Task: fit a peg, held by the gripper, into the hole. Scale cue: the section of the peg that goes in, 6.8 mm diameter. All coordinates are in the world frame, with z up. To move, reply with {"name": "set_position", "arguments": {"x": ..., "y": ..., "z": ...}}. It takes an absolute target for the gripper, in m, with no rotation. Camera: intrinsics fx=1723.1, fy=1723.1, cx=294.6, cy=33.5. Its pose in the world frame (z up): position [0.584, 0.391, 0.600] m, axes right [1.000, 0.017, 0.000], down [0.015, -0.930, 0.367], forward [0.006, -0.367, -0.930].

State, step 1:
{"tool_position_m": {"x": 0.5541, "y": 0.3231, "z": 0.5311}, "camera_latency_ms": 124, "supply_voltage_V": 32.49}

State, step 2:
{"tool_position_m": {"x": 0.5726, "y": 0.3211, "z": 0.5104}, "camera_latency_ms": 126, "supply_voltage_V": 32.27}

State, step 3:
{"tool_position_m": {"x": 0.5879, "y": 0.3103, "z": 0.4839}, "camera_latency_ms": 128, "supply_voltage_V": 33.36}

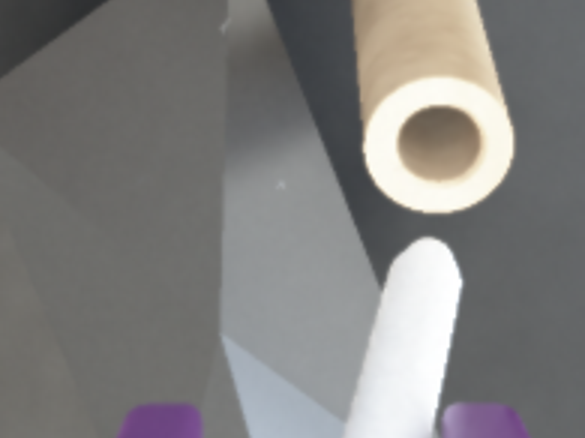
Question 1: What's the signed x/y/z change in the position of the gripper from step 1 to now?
{"x": 0.0338, "y": -0.0128, "z": -0.0472}
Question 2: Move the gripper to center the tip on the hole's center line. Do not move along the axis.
{"name": "set_position", "arguments": {"x": 0.5886, "y": 0.3208, "z": 0.4839}}
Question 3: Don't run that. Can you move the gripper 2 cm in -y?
{"name": "set_position", "arguments": {"x": 0.5879, "y": 0.2903, "z": 0.4839}}
